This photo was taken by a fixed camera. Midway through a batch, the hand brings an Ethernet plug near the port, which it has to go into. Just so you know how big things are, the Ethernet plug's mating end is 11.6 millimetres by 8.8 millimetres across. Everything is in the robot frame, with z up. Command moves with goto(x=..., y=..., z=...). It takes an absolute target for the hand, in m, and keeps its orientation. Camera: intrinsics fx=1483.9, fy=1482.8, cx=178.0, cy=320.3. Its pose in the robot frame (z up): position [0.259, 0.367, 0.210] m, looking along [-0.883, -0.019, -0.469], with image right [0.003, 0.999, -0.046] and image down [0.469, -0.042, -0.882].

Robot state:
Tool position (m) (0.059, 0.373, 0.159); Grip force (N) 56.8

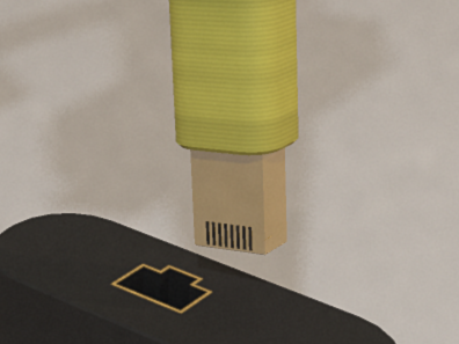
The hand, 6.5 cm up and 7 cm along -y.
goto(x=0.059, y=0.303, z=0.224)
